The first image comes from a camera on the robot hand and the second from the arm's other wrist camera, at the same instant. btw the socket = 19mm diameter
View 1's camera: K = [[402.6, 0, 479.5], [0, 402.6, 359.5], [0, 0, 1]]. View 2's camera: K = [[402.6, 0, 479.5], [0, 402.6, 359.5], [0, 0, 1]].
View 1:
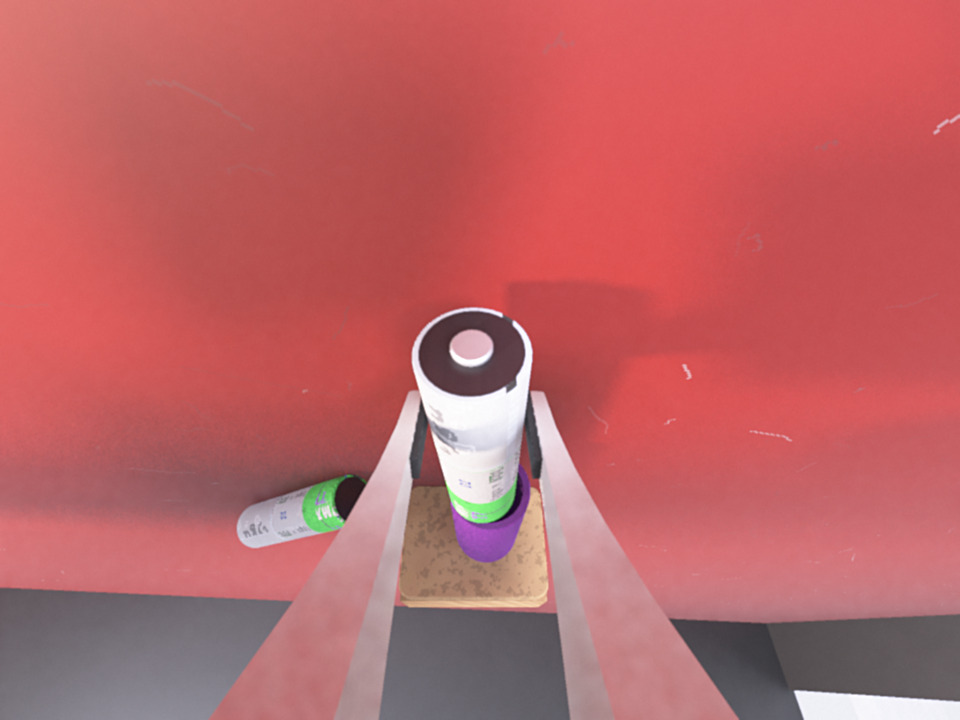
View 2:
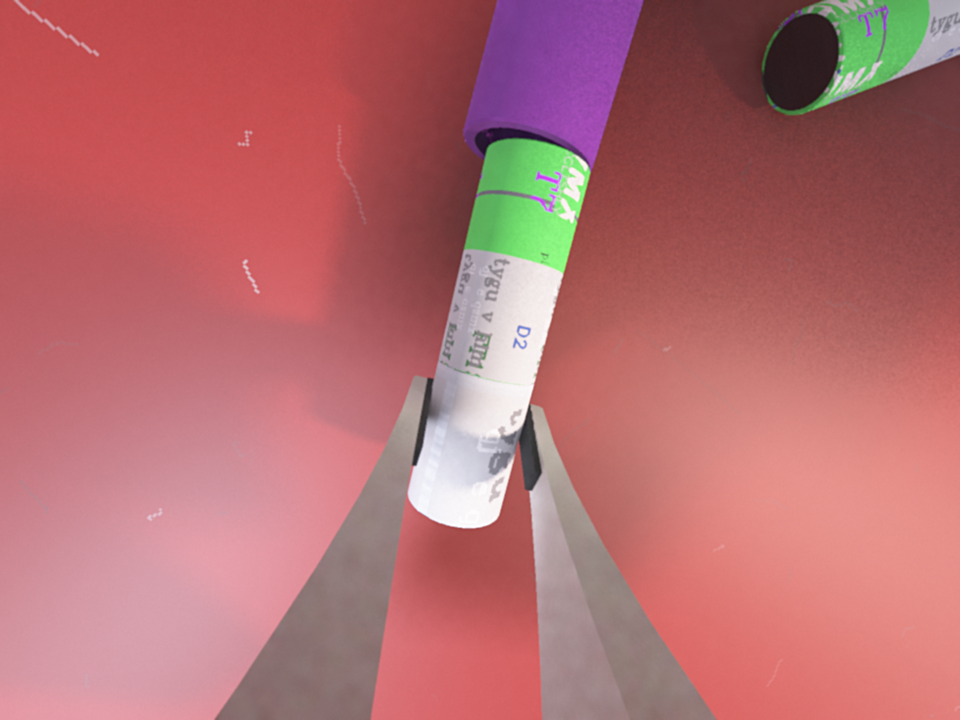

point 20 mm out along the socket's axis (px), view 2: [494, 267]
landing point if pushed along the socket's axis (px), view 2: [539, 159]
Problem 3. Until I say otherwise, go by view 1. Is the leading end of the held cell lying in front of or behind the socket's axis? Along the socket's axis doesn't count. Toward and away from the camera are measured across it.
in front
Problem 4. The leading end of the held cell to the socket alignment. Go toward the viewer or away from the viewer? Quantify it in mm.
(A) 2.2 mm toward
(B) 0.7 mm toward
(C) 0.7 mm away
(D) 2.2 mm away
C
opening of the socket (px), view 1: [490, 488]
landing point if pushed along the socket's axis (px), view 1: [482, 489]
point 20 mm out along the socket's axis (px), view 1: [492, 461]
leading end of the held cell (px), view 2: [538, 161]
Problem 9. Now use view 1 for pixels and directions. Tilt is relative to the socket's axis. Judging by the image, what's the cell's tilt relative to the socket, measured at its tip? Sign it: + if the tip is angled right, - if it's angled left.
2.2°
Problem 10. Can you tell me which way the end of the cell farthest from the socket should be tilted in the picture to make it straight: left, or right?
Right
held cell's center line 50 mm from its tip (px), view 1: [475, 400]
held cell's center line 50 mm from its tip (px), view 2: [471, 430]
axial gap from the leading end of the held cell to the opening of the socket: 0.5 mm
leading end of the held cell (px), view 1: [482, 489]
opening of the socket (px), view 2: [526, 155]
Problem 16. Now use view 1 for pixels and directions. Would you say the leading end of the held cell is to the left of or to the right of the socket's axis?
left
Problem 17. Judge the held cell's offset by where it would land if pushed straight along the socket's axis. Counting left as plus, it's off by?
2.2 mm
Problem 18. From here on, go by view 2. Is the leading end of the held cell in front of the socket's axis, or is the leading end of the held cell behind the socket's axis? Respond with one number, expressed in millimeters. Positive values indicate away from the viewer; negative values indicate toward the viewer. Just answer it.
-0.2
